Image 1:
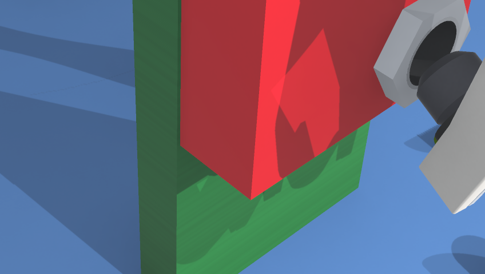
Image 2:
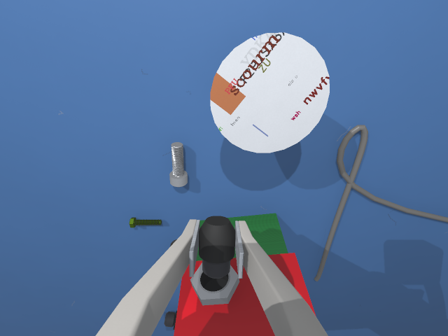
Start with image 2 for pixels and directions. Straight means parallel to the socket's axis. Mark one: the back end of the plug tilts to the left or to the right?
right

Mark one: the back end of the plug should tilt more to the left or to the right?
left

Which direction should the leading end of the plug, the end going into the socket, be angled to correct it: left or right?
right

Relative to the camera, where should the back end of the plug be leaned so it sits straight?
Toward the camera

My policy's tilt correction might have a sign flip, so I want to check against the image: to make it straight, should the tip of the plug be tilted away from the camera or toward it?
The tip should be tilted away from the camera.

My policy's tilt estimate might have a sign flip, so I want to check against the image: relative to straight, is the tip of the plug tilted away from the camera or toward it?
The tip is tilted toward the camera.

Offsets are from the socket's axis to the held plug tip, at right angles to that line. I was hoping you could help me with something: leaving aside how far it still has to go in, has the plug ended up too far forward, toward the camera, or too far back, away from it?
back

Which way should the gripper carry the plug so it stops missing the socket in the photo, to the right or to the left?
It should carry it to the left.

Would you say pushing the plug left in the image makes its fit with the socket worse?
No

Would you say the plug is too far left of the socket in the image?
No
